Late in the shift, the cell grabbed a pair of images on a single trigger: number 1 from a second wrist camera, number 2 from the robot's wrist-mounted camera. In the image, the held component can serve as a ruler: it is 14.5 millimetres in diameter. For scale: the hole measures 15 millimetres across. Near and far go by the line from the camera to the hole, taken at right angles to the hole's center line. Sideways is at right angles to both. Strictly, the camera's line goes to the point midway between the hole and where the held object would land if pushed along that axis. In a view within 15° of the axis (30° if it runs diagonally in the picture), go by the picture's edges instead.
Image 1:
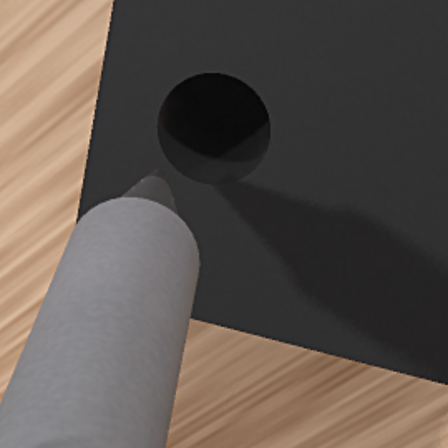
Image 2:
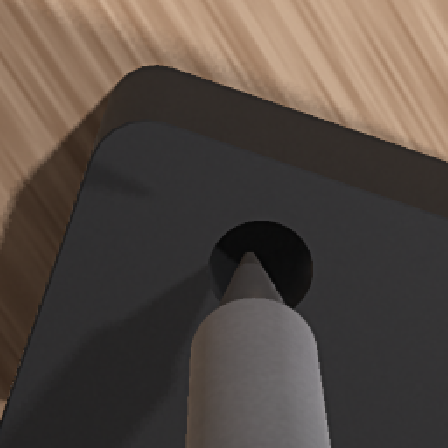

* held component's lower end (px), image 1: [159, 173]
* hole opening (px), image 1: [213, 130]
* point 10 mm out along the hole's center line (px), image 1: [201, 156]
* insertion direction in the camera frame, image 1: [0.20, -0.53, 0.83]
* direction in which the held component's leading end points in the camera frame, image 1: [0.12, -0.53, 0.84]
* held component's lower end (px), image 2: [249, 256]
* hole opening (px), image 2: [260, 270]
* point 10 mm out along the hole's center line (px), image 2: [263, 297]
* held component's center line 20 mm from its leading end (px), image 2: [252, 326]
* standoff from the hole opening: 0.0098 m
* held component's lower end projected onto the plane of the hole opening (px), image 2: [247, 232]
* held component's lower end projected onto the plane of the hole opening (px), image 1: [172, 147]

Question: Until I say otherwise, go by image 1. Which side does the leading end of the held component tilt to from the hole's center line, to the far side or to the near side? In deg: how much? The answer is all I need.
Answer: 2 deg to the far side

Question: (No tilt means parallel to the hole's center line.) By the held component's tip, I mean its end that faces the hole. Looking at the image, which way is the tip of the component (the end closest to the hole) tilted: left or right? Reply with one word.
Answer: left

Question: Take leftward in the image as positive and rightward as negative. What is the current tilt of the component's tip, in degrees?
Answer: 4°

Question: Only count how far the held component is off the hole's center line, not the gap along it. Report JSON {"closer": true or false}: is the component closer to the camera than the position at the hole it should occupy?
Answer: {"closer": false}

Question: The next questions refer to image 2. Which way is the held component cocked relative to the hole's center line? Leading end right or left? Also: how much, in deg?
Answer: 1 deg right

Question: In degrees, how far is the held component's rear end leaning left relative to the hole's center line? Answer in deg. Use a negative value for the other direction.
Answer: 1
